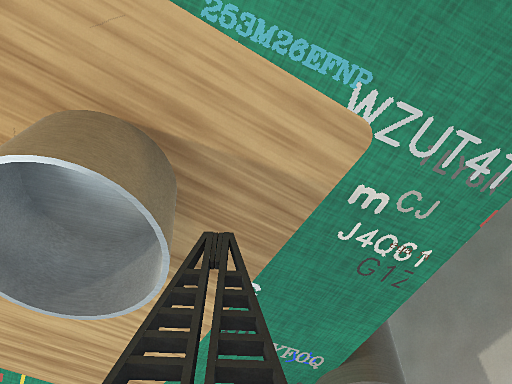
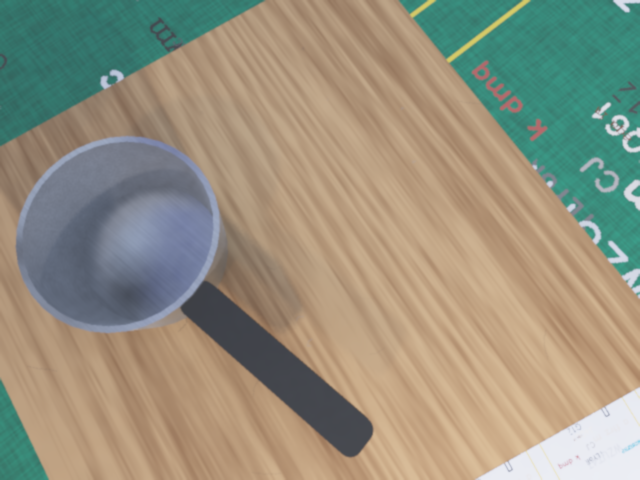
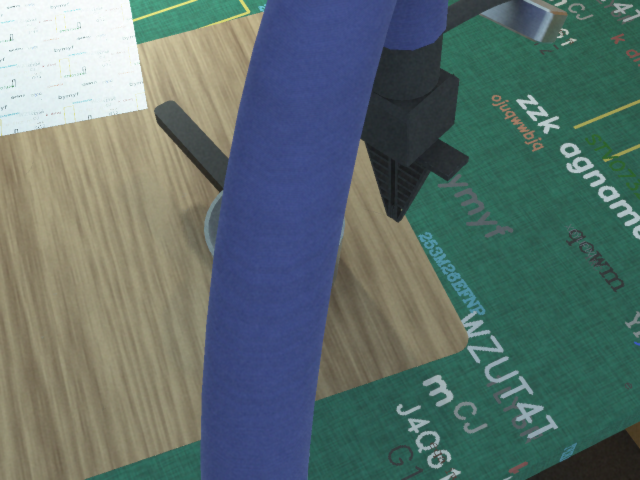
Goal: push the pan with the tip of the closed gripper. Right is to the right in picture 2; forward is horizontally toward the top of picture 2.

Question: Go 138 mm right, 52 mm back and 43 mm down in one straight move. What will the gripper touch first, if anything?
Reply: The pan
